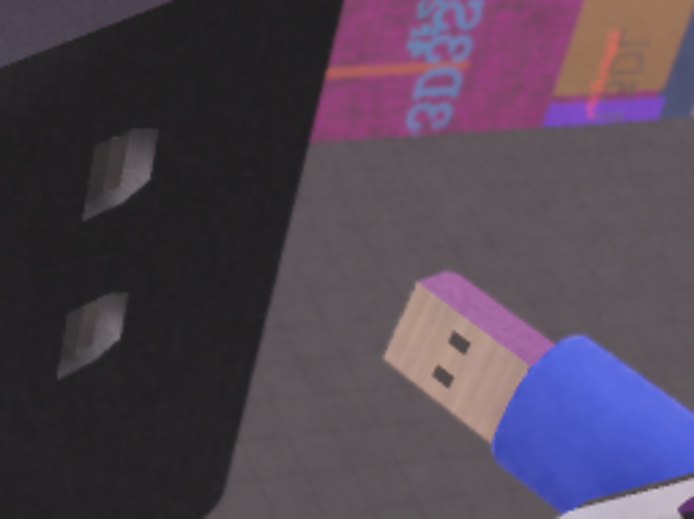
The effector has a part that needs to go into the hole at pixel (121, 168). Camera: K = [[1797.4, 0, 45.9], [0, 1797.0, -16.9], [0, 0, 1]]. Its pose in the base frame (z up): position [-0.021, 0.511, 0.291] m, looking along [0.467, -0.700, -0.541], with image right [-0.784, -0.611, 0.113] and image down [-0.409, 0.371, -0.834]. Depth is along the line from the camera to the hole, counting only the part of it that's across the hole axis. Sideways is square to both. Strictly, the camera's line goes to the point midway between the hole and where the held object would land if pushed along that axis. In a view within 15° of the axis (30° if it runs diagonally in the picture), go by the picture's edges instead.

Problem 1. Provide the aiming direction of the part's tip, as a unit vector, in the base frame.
[0.98, -0.19, 0.01]

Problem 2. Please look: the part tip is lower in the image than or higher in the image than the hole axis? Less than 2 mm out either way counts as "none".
Higher

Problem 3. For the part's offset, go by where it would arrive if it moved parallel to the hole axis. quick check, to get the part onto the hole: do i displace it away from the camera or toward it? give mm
toward the camera, 7.8 mm

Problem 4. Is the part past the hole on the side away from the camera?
Yes

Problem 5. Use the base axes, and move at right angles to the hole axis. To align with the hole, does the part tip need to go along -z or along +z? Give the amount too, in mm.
0.7 mm +z

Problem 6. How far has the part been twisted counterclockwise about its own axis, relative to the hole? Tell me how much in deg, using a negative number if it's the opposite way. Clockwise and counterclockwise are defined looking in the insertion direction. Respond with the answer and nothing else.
-13

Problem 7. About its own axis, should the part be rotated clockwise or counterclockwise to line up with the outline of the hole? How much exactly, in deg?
13° counterclockwise

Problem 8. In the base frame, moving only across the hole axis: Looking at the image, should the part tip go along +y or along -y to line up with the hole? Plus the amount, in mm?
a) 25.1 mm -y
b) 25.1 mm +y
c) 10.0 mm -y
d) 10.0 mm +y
d

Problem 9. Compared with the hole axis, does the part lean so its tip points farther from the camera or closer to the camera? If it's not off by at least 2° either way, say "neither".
neither

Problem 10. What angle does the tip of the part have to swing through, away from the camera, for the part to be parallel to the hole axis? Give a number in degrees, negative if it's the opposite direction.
1
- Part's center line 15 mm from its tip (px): (566, 418)
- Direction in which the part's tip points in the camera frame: [-0.65, -0.48, 0.59]
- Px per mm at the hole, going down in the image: 11.0

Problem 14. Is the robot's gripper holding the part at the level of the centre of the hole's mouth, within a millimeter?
No
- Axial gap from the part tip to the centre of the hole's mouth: 27.5 mm
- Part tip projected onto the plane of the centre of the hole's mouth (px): (200, 138)
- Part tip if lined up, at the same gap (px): (344, 350)
